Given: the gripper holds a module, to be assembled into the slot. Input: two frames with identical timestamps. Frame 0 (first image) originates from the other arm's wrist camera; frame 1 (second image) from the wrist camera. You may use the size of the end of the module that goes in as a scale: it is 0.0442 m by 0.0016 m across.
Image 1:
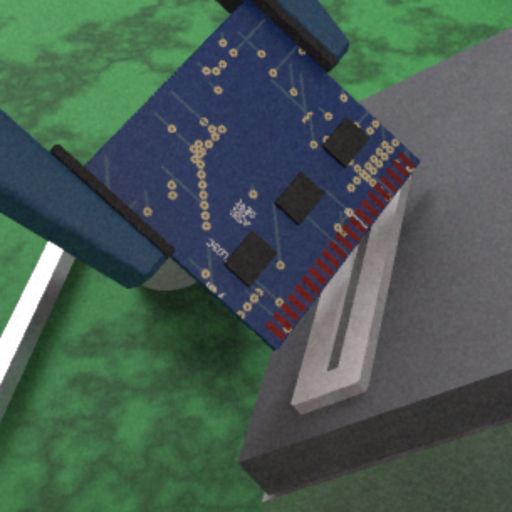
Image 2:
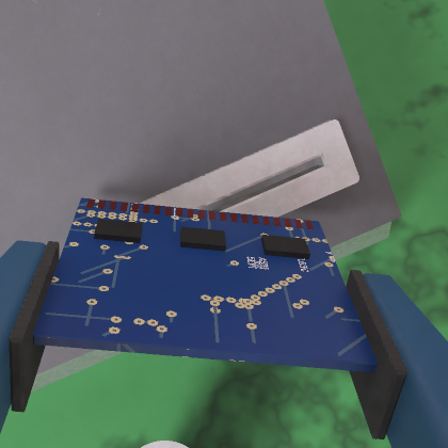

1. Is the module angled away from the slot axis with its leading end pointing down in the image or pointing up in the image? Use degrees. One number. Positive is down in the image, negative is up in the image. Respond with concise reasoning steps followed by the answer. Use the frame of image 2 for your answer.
Leading end at (201, 213)
30 mm back along its center line: (205, 301)
If it were straight, that would be at (216, 237)
The difference has a component of 66.5 px down in the image
At about 6.9 px/mm, that's 66.5 / 6.9 = 9.6 mm
Its back end leans asin(9.6 / 30) = 19° that way, so its leading end points up in the image
Answer: -19
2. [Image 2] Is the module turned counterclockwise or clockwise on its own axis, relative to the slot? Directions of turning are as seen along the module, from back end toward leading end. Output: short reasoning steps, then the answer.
Across its leading end, its midline runs from (82, 201) to (316, 224)
Matched to the slot, that would run from (95, 253) to (313, 170)
So it's rolled about 29° clockwise
Answer: clockwise
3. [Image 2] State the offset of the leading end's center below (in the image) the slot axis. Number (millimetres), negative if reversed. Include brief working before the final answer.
Leading end at (201, 213), slot at (214, 208)
Gap along the axis ≈ 2.3 mm
Pushed straight in, it lands at (200, 211)
Its miss has a component of 3.4 px down in the image
Scale that way ≈ 5.27 px/mm
Offset = 3.4 / 5.27 = 0.6 mm
Answer: 0.6
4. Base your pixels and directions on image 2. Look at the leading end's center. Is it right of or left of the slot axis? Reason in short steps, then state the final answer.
Leading end at (201, 213), slot at (214, 208)
Gap along the axis ≈ 2.3 mm
Pushed straight in, it lands at (200, 211)
Its miss has a component of 14.3 px left
Scale that way ≈ 5.27 px/mm
Offset = 14.3 / 5.27 = 2.7 mm
Answer: left
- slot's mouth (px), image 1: (354, 272)
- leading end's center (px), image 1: (351, 251)
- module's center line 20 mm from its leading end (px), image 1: (264, 171)
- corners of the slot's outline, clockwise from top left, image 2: (104, 250), (321, 156), (325, 166), (108, 260)
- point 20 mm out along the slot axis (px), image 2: (226, 221)
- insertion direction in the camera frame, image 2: [-0.06, -0.18, 0.98]
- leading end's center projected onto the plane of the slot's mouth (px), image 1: (358, 260)
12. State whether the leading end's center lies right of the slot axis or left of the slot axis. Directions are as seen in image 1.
right
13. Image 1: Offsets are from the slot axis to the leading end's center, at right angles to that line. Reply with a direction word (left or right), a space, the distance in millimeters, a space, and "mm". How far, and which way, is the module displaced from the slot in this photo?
right 1.9 mm
